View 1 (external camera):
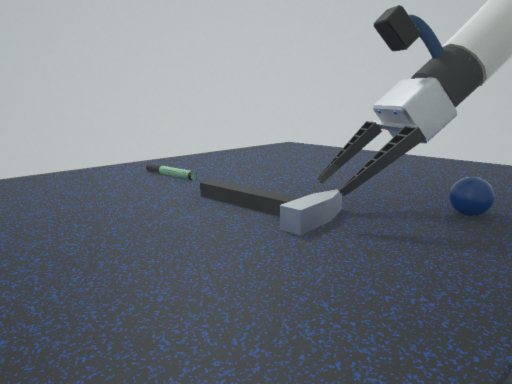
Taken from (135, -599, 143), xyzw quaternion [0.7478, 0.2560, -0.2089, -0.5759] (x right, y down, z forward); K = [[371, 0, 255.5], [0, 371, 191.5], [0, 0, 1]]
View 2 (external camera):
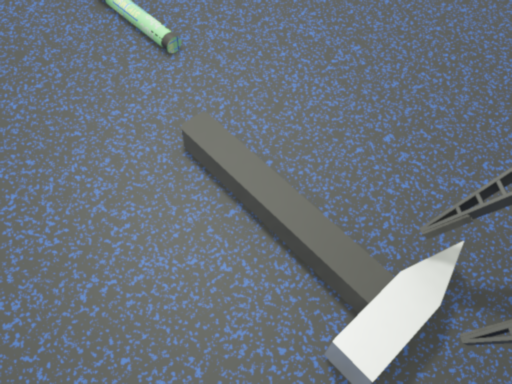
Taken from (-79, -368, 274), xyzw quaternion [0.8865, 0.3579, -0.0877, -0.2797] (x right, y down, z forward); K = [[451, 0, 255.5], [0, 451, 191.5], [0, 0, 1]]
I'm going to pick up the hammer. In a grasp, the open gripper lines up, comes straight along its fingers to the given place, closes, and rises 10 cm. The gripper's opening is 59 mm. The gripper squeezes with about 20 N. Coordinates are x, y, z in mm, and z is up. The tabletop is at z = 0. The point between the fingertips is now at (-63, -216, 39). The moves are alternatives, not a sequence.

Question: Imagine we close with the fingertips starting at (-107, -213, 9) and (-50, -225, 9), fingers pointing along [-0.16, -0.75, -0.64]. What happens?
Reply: It's held firmly, and lifts cleanly.

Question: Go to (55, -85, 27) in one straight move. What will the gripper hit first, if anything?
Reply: The ball

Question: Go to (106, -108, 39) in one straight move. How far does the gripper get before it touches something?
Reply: About 158 mm

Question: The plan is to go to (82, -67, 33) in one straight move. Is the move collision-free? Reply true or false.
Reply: false
